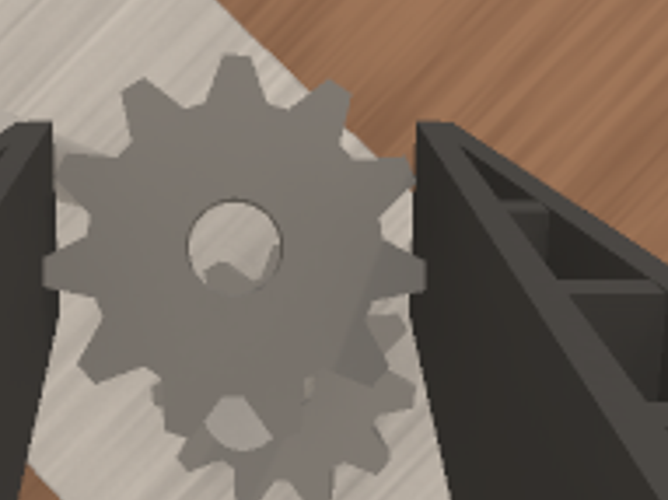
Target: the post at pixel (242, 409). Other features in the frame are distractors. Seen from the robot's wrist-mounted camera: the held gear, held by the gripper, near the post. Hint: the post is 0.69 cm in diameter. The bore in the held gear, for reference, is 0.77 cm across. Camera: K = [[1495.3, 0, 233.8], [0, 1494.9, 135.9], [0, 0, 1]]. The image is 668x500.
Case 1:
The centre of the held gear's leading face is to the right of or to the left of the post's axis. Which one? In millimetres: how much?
0.3 mm left
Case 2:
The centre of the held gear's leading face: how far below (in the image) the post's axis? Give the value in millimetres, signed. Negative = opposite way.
-13.9
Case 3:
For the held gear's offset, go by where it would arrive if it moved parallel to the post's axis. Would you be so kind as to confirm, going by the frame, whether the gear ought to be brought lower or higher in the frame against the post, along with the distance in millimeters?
Lower, 13.9 mm
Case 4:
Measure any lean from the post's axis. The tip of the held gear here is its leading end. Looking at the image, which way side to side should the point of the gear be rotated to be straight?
Right
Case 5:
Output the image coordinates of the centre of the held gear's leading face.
[234, 247]
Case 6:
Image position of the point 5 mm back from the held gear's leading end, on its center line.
[234, 247]
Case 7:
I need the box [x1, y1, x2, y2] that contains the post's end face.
[203, 369, 282, 450]
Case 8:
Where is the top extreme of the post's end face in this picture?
[242, 369]
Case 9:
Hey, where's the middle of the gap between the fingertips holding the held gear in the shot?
[234, 220]
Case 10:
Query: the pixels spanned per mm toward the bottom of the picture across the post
11.7
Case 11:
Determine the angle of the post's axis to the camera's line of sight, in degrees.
8
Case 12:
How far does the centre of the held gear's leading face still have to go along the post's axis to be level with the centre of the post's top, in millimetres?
Hard to tell when looking along the axis: about 0 to 13 mm. A look from the side would settle it.
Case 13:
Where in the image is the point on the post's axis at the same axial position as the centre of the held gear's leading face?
[238, 413]
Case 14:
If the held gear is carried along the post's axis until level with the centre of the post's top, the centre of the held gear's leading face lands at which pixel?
[239, 248]
